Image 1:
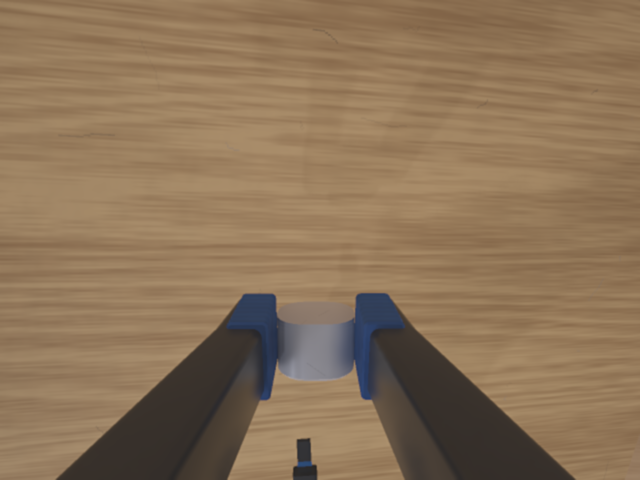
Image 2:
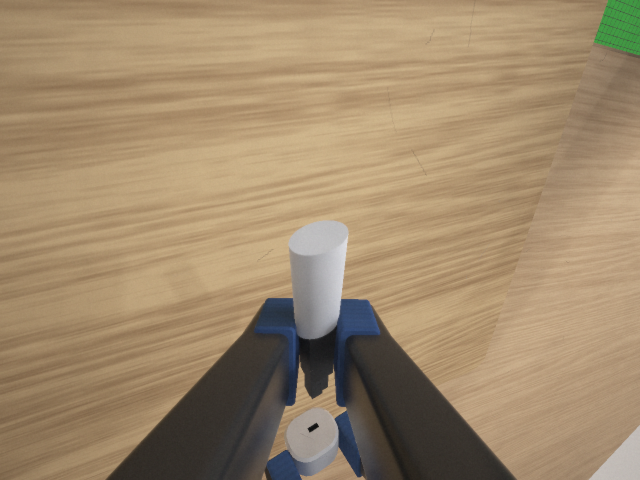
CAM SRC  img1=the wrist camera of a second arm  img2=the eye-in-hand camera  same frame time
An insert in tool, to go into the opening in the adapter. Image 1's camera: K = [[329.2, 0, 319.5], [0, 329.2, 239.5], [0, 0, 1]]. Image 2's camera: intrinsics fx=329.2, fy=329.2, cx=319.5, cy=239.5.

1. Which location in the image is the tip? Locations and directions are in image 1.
(303, 440)

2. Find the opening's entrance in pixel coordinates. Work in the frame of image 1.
(310, 363)

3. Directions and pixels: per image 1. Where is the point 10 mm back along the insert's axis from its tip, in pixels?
(305, 473)

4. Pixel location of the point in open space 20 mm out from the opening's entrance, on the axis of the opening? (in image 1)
(310, 426)

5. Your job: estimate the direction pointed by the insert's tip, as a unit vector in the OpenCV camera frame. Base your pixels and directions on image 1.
[-0.05, -1.00, 0.02]

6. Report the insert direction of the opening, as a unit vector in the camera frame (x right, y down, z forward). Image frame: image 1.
[0.00, -0.99, -0.14]

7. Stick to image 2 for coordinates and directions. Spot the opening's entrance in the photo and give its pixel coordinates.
(313, 427)

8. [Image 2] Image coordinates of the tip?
(316, 394)

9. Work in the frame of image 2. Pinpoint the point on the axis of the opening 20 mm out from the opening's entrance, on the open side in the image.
(311, 403)

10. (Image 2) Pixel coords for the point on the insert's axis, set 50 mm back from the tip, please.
(317, 327)

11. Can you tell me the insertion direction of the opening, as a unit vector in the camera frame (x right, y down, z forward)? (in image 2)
[0.02, 0.79, 0.61]

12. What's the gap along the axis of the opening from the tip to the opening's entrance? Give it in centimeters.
2.5 cm

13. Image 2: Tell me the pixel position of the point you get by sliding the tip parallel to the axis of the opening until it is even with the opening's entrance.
(317, 424)

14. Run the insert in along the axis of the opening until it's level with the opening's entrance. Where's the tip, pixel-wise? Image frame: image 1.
(303, 363)

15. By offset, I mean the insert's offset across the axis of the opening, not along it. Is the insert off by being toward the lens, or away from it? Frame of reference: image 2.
Away from the lens, 1 mm.

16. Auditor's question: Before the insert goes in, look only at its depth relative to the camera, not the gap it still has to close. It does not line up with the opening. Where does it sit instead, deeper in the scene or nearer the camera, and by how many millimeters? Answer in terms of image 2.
Deeper in the scene, 1 mm

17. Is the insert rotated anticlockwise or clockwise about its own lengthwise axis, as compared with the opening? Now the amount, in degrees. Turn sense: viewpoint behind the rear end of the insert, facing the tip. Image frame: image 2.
clockwise, 1°

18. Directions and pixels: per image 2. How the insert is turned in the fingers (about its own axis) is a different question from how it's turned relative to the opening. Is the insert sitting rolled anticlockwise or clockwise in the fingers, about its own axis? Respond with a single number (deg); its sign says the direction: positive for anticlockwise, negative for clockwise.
30

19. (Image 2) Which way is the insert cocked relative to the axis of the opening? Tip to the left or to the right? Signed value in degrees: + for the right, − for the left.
-1

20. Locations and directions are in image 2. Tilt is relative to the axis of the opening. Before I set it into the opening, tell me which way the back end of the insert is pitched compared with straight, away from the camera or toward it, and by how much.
Toward the camera by 10°

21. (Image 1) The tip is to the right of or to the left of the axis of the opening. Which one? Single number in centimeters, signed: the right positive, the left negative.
-0.2

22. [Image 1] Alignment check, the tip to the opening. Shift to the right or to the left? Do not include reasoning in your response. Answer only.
right
